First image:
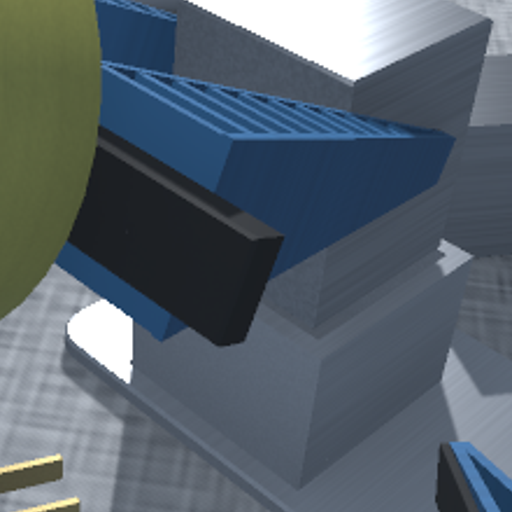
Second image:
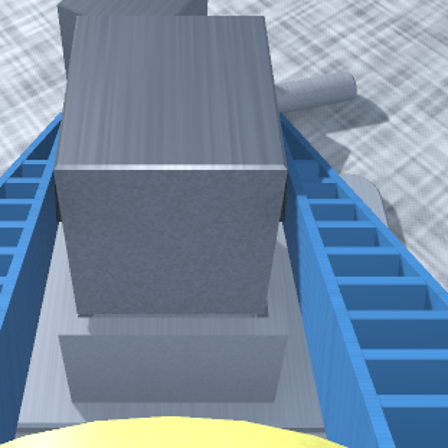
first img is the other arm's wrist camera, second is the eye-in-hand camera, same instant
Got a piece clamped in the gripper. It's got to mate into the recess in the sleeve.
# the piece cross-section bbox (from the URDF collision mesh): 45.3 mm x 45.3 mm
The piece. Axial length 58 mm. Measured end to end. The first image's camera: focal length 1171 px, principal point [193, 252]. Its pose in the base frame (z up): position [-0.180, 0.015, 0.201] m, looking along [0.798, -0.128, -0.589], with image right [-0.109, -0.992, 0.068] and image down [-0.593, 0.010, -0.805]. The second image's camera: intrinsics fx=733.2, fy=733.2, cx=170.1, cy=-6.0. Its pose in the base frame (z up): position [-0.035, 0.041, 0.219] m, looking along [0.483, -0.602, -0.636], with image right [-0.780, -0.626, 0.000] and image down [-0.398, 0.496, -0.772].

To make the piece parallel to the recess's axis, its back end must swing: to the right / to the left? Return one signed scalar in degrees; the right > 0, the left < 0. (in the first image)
0
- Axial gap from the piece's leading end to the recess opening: 1.7 mm
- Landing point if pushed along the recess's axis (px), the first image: [300, 247]
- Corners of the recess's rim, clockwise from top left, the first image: [163, 239], [296, 170], [447, 254], [318, 340]
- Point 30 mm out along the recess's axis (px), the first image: [323, 134]
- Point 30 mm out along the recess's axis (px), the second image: [173, 163]
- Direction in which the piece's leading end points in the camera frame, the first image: [-0.07, 0.81, 0.59]
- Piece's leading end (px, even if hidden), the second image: [170, 232]
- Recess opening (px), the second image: [173, 232]
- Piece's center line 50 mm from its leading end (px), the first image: [331, 43]
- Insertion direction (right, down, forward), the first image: [-0.07, 0.81, 0.59]
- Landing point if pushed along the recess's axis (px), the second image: [170, 236]
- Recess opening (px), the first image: [306, 247]
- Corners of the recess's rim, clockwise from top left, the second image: [93, 162], [252, 162], [268, 317], [77, 317]
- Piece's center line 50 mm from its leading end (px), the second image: [170, 106]
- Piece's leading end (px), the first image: [301, 241]
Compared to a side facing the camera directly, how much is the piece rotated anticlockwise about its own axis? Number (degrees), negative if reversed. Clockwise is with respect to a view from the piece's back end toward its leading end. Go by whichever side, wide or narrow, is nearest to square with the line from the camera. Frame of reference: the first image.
-36
